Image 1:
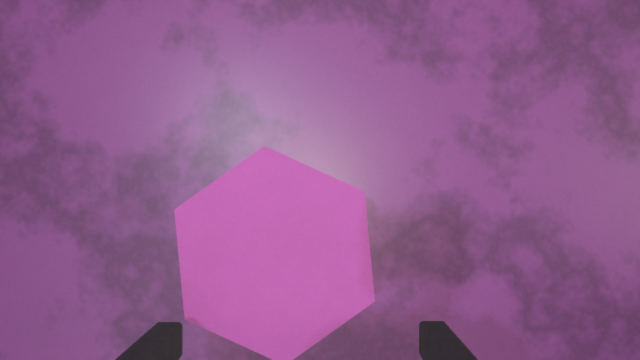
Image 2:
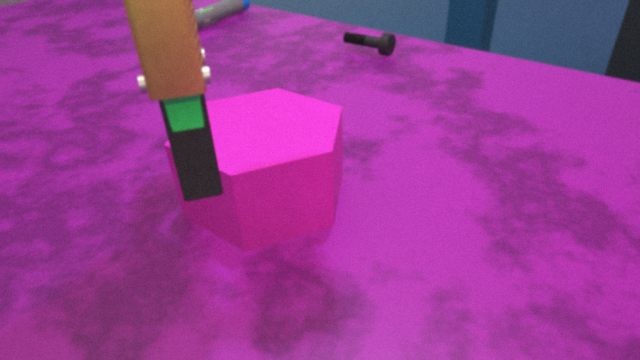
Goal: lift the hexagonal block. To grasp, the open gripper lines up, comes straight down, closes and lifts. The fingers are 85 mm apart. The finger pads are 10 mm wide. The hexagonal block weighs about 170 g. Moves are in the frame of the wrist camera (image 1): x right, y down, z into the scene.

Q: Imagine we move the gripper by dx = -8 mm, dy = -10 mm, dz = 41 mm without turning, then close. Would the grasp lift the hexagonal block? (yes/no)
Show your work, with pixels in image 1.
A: Open fingertips: (198, 281) and (379, 280)
Their height above the table: 7 mm
Way in: clear.
The fingers overlap it by 33 mm from their tips.
Width at the pads: 73 mm
Once gripped, the pads press on it head-on.
Weight: about 170 g
Center of mass: (280, 246), 19 mm horizontally from the middle of where it's gripped
The pads can hold that.
Answer: yes

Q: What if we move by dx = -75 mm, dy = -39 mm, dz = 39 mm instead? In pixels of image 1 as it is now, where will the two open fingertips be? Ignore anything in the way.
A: (53, 218) and (235, 217)

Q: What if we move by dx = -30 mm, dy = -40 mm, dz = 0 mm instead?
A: (98, 228) and (334, 227)

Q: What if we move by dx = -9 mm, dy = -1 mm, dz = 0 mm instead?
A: (157, 337) and (393, 336)

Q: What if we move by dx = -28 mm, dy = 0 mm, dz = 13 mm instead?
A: (123, 325) and (338, 324)
